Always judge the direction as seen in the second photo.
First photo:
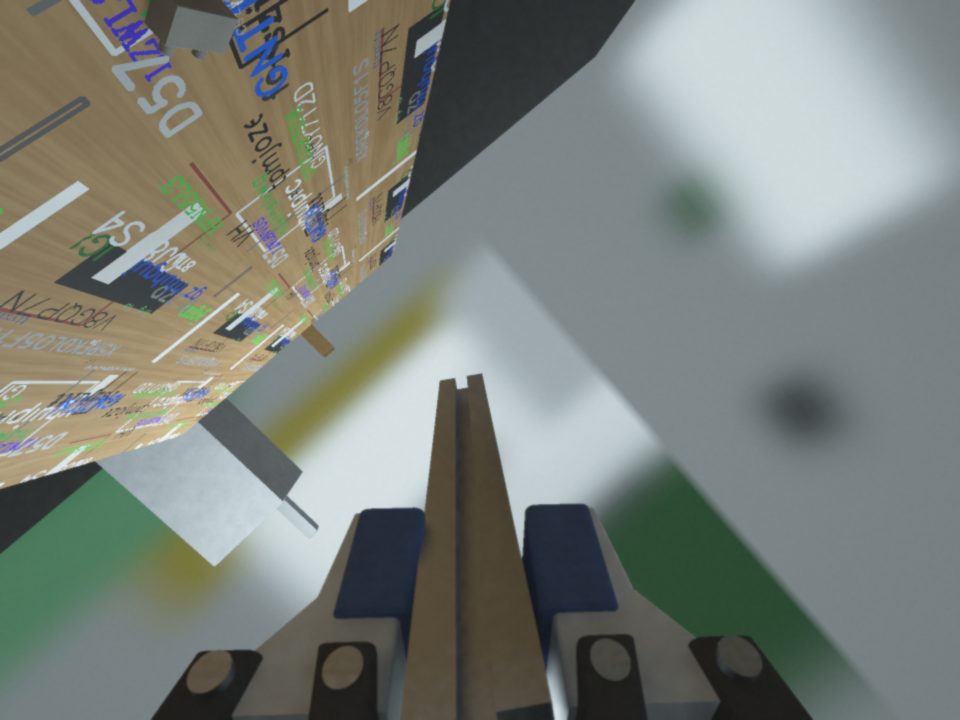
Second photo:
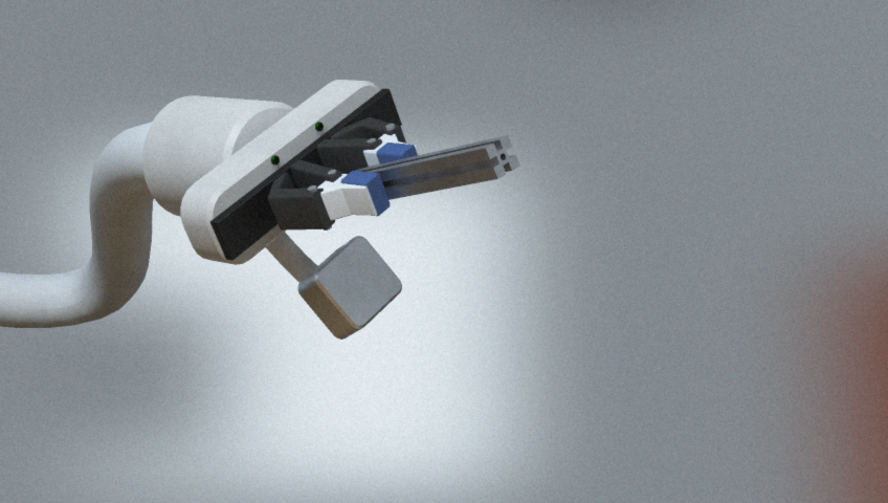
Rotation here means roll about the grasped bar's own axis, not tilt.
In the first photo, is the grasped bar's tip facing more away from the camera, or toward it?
away

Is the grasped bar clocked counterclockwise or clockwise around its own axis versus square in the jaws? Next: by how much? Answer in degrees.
clockwise, 8°
